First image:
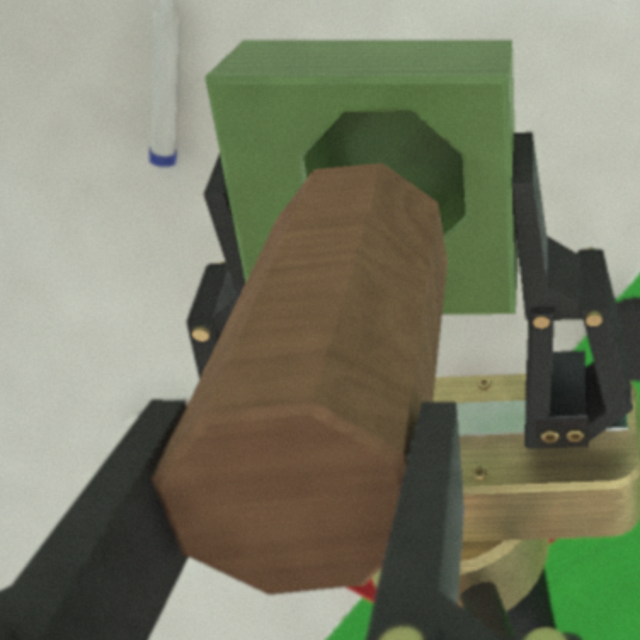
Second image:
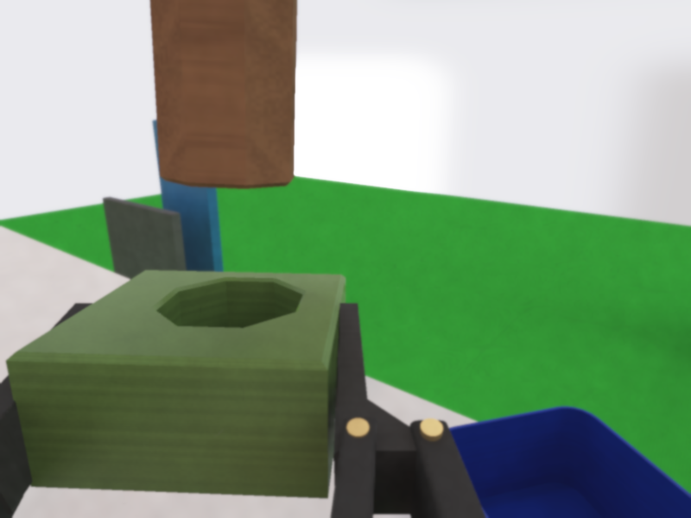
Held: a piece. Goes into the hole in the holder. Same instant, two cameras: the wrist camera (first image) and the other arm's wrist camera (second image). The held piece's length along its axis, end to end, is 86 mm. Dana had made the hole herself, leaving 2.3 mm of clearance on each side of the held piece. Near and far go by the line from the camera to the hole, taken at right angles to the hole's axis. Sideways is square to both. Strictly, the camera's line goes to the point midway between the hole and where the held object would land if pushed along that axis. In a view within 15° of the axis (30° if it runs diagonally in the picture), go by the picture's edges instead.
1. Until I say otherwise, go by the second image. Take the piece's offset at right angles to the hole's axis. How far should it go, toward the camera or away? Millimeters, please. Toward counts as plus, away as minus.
+2.5 mm

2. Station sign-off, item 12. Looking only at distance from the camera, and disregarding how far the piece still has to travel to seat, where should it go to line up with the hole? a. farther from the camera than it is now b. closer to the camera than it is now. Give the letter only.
b

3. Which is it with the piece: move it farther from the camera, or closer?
Move it closer to the camera, 2.5 mm.

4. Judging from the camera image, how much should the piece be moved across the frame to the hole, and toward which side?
1.4 mm toward the left

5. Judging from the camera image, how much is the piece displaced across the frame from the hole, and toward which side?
1.4 mm toward the right

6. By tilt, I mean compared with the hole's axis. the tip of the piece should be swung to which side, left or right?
right

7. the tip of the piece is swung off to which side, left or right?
left
